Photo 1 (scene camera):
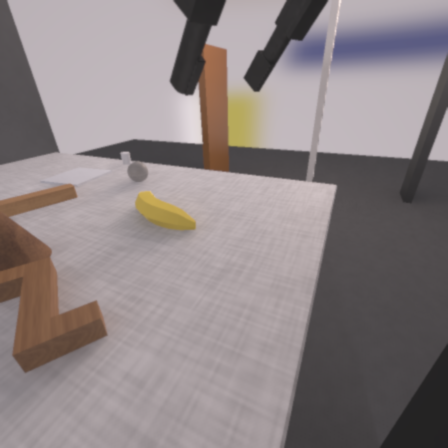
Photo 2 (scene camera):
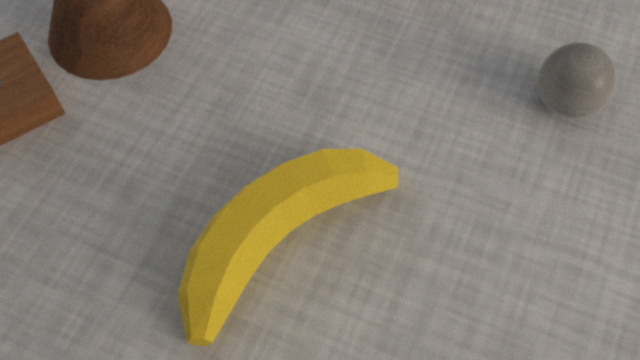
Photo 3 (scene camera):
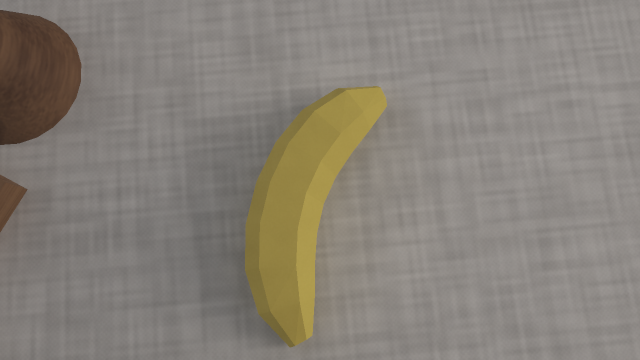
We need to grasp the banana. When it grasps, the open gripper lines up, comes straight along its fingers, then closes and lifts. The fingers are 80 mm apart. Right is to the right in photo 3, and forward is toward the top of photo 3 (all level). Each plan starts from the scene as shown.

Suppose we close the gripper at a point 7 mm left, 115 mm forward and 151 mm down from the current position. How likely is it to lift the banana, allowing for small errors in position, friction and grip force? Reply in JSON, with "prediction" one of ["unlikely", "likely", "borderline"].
{"prediction": "likely"}

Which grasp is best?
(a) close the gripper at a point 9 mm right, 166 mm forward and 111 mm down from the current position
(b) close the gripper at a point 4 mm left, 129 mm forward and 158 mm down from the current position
(b)

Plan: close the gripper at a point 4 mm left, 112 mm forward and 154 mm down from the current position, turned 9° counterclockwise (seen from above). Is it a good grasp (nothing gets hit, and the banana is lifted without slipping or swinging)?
Yes
